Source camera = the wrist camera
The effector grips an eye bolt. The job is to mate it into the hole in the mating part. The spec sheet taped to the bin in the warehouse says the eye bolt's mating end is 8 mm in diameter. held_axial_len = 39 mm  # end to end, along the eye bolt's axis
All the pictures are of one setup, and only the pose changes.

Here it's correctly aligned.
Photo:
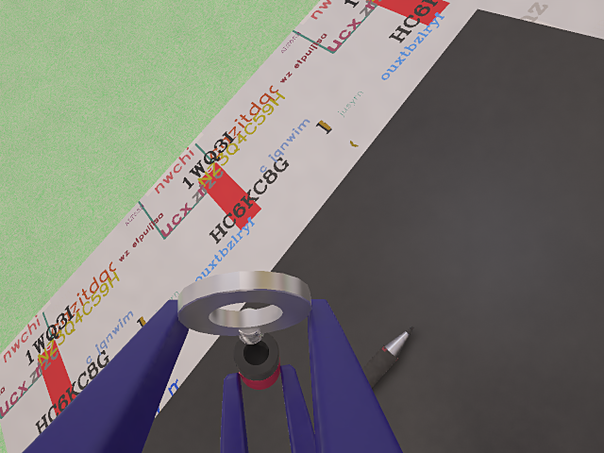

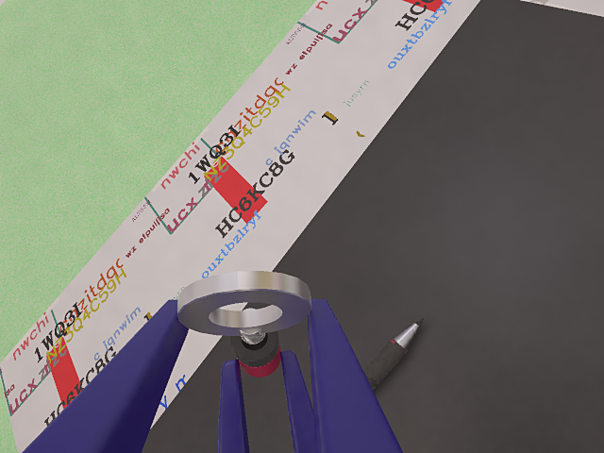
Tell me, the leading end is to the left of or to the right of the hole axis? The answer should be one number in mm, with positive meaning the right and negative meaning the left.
0.1
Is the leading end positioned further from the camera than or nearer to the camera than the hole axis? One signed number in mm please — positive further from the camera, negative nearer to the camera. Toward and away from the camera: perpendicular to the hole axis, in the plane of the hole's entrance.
-2.6

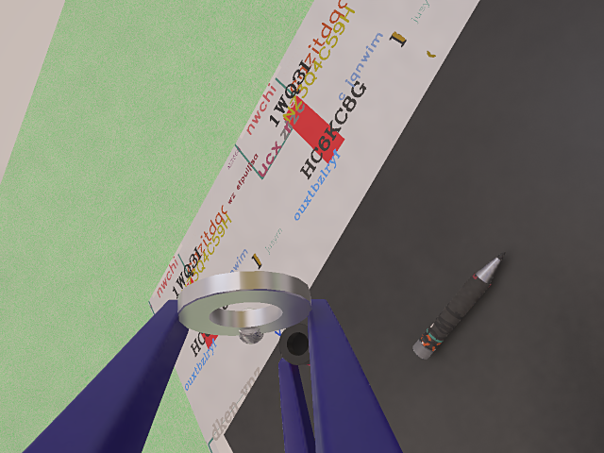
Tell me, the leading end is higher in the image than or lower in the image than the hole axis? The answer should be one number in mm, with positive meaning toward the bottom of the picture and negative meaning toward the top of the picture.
-1.2
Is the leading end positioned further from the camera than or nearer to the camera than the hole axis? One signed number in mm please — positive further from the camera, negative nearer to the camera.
1.5

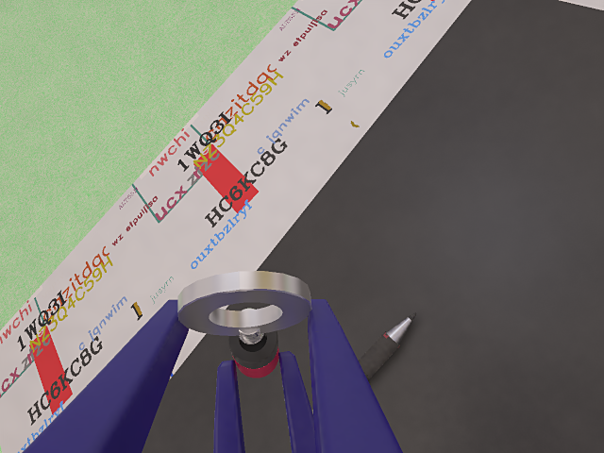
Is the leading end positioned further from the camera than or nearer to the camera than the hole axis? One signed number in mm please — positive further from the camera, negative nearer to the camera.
-0.1

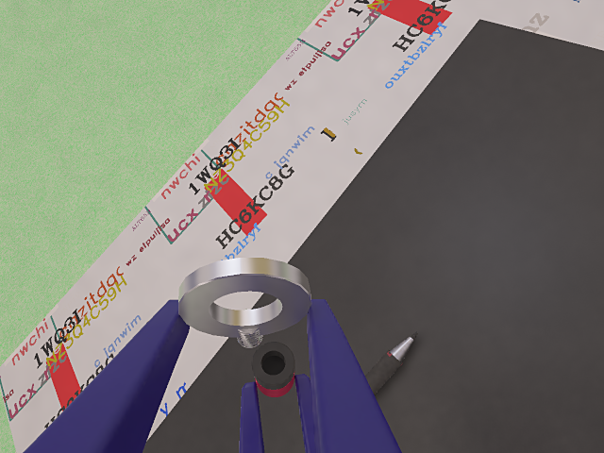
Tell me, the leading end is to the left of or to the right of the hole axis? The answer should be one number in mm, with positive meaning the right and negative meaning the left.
-5.9
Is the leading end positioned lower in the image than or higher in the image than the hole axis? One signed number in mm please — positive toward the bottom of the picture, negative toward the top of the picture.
0.5

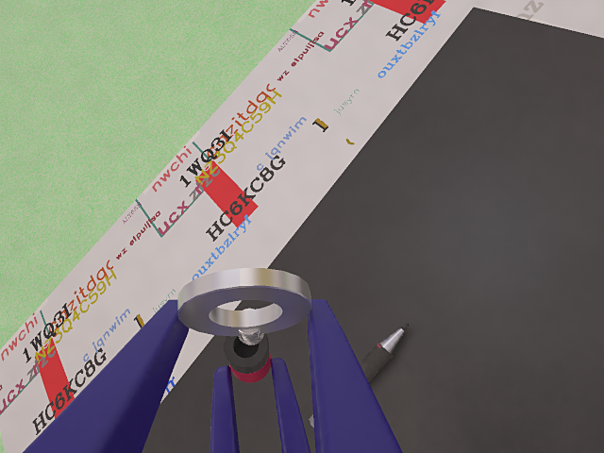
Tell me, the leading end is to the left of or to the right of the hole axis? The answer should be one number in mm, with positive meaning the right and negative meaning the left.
2.6
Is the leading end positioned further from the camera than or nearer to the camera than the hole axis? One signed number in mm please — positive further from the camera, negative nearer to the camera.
-3.7

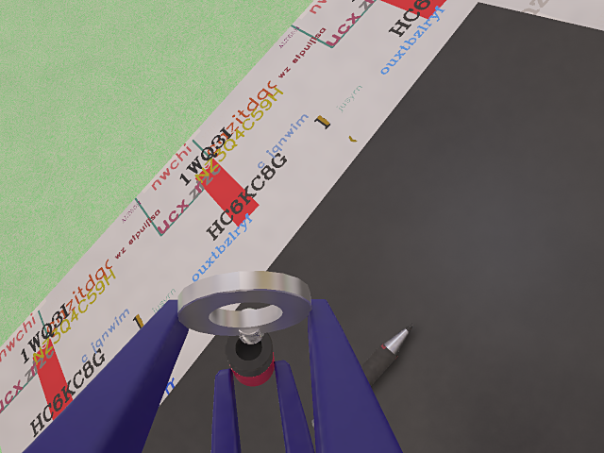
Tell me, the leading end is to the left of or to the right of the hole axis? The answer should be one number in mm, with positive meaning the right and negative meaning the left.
2.0
